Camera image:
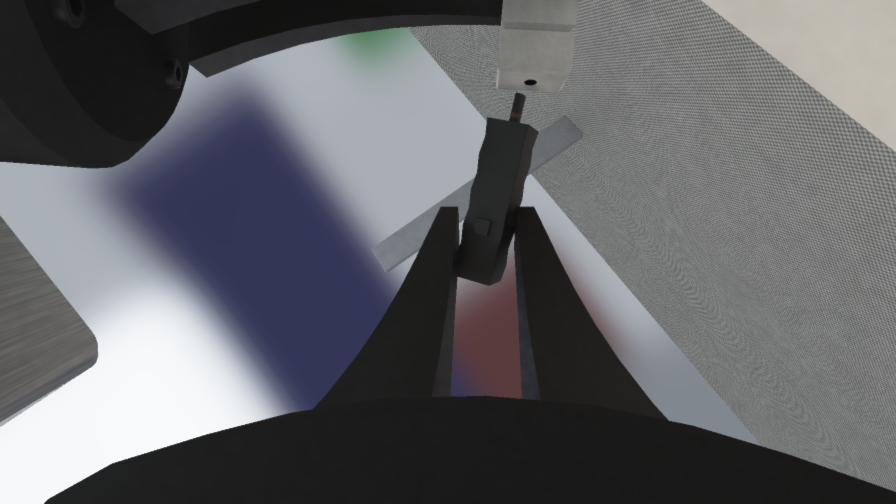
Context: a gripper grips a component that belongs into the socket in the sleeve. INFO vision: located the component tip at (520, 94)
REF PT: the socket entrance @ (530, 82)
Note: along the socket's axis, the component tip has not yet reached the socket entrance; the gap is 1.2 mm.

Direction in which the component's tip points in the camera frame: [0.21, -0.96, -0.15]
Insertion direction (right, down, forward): [0.08, -0.99, -0.09]
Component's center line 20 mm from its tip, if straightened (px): (509, 214)
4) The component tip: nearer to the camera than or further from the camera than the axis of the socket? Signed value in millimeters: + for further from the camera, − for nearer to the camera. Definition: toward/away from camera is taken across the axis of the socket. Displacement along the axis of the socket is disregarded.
4.0
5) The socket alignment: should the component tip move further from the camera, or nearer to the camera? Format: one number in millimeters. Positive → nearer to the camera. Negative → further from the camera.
4.0
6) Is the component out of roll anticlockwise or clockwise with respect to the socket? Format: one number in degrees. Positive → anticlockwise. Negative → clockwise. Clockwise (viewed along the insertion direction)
16
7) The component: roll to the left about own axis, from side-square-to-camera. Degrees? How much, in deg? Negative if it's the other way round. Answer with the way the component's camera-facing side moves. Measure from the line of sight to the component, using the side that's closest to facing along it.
15
